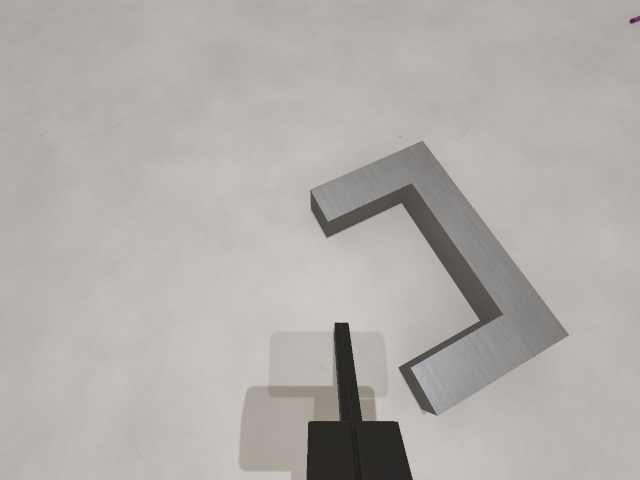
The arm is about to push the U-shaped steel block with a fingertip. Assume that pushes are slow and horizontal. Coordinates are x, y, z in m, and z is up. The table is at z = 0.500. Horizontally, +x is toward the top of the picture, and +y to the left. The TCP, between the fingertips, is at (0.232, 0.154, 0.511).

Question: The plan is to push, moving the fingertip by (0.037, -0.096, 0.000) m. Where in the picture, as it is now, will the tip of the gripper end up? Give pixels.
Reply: (518, 257)

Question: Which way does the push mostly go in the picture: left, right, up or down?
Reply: right

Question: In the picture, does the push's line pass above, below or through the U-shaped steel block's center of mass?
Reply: Below it

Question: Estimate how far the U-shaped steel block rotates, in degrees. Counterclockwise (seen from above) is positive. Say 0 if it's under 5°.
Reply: 22

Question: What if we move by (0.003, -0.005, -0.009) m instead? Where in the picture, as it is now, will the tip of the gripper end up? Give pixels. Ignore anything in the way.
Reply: (348, 326)

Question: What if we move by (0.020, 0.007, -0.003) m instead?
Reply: (326, 290)
